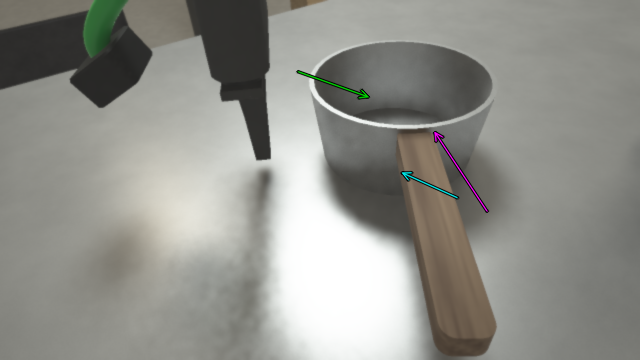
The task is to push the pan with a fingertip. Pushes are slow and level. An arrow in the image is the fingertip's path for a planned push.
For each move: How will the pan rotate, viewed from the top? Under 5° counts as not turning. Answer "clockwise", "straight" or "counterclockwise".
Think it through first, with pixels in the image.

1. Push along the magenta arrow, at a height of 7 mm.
Center of mass: (398, 128)
Path: (487, 211) to (435, 132)
Looking along the push, its line passes 36 mm right of the center of mass.
Pushing on the right turns it counterclockwise.
Answer: counterclockwise
